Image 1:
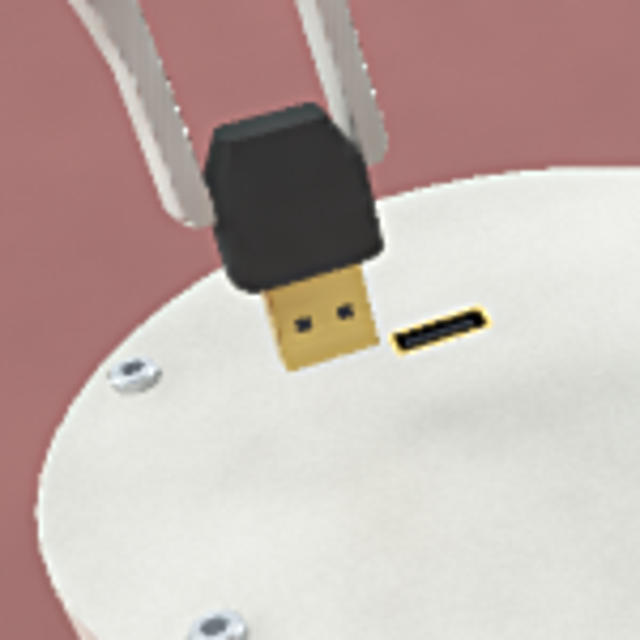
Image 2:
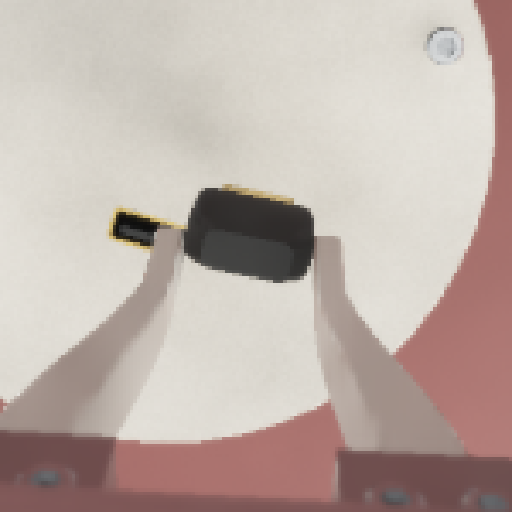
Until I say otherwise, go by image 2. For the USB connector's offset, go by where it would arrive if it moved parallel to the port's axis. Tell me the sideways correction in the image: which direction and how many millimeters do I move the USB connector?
Left, 18.9 mm
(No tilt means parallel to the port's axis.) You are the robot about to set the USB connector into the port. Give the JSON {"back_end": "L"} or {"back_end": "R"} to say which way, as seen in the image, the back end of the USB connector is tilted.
{"back_end": "L"}
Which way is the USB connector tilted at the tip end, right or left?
Right
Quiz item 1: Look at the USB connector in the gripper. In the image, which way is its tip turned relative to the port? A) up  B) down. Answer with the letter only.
A
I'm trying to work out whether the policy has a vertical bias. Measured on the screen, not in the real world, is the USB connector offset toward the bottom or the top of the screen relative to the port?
Top
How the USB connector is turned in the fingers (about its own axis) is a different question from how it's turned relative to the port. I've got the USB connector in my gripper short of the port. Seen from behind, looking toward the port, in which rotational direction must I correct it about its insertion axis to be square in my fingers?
Counter-clockwise
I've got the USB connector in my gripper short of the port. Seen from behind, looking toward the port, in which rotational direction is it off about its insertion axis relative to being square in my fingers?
Clockwise
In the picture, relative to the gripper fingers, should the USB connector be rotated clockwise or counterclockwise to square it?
It should be rotated counterclockwise.
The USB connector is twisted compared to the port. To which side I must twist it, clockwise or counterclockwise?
Clockwise
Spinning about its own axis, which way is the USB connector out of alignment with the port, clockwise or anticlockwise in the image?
It's out anticlockwise.
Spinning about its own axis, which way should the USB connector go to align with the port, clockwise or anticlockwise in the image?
It should go clockwise.
